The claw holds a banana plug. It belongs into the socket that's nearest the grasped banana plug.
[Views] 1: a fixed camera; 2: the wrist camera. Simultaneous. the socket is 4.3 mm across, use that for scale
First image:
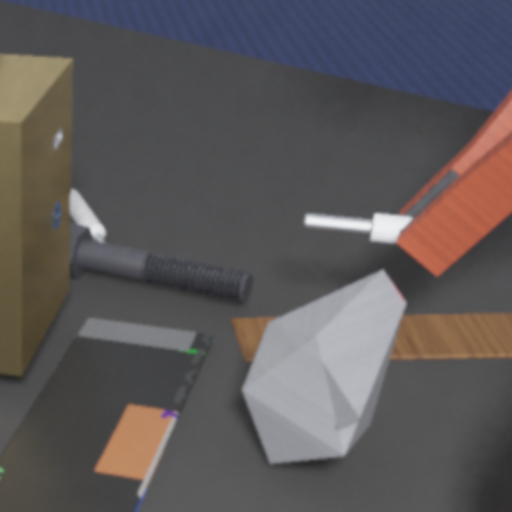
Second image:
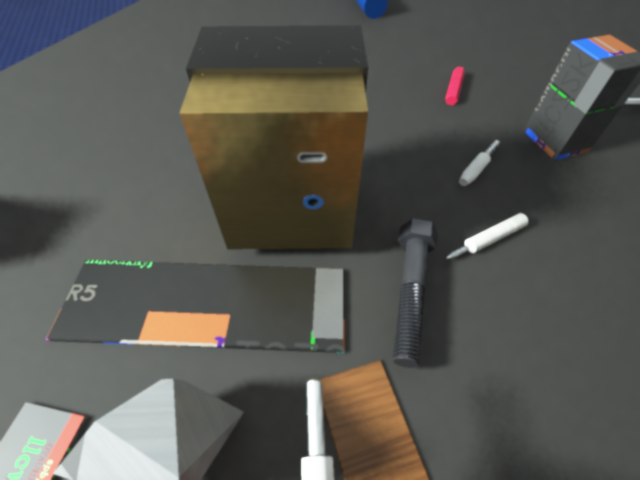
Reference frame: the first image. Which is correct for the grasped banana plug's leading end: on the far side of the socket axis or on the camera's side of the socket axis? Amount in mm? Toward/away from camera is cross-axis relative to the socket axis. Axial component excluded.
camera's side, 2 mm

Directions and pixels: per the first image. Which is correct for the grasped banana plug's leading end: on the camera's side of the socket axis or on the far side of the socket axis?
camera's side
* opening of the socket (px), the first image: (57, 215)
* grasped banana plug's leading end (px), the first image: (304, 220)
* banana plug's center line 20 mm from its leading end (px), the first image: (380, 228)
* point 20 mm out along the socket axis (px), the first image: (126, 221)
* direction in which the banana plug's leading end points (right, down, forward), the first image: [-0.97, -0.13, 0.21]
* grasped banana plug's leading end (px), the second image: (314, 380)
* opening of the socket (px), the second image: (313, 202)
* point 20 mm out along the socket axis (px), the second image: (313, 243)
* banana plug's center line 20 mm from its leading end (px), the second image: (317, 467)
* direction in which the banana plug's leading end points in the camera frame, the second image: [-0.05, -0.82, 0.57]
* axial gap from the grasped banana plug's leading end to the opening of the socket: 69 mm
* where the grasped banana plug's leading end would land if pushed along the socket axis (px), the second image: (313, 193)
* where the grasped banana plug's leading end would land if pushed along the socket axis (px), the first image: (57, 198)

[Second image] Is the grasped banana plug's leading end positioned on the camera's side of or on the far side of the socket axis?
camera's side
